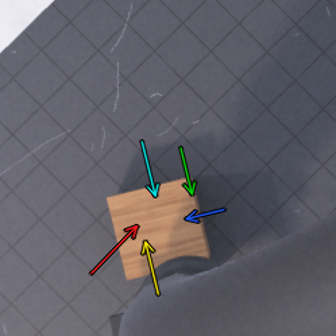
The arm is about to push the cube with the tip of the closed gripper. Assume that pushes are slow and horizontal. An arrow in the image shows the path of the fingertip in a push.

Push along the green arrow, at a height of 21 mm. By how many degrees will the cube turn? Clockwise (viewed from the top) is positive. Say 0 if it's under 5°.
14
